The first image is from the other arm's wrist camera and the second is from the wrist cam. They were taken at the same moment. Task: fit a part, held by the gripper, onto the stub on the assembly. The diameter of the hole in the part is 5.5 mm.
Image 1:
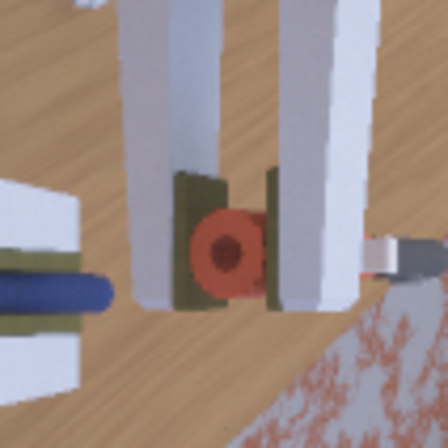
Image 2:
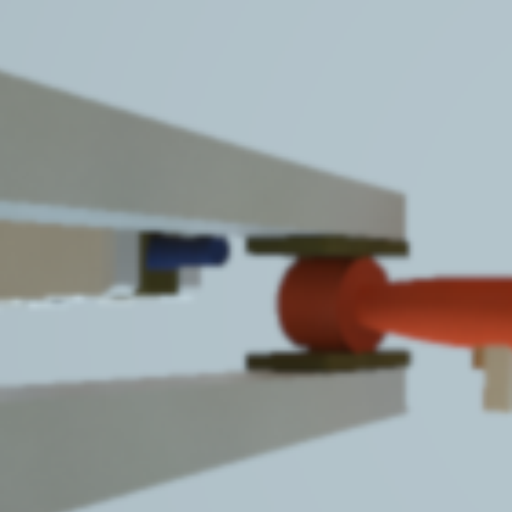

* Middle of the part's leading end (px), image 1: [226, 253]
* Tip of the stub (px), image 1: [97, 293]
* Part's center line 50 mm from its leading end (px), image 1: [363, 257]
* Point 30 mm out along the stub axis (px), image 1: [200, 294]
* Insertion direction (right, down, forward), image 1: [-0.33, 0.00, -0.94]
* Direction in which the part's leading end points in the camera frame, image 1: [-0.38, 0.02, -0.93]
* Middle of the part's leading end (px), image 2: [304, 302]
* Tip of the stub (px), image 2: [219, 250]
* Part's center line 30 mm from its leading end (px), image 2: [480, 312]
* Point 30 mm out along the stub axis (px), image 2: [370, 244]
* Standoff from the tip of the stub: 22 mm
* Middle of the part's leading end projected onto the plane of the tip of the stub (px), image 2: [194, 302]
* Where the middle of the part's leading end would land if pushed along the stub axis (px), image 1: [150, 248]
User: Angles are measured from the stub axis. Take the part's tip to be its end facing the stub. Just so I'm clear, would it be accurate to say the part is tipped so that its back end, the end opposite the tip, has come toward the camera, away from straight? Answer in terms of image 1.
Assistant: Yes
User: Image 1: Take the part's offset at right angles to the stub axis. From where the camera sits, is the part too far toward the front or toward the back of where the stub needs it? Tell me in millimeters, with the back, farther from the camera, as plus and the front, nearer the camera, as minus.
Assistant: -8 mm
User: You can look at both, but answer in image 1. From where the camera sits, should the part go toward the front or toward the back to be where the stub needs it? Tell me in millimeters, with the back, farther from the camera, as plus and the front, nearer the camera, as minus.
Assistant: +8 mm
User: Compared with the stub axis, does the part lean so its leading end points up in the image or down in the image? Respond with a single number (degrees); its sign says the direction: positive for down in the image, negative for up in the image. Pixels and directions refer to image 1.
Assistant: 1
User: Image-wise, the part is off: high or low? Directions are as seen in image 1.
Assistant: High
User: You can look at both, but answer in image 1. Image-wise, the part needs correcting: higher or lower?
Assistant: Lower
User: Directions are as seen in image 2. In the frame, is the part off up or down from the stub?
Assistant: down
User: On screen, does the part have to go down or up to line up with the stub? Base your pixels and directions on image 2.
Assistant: Up
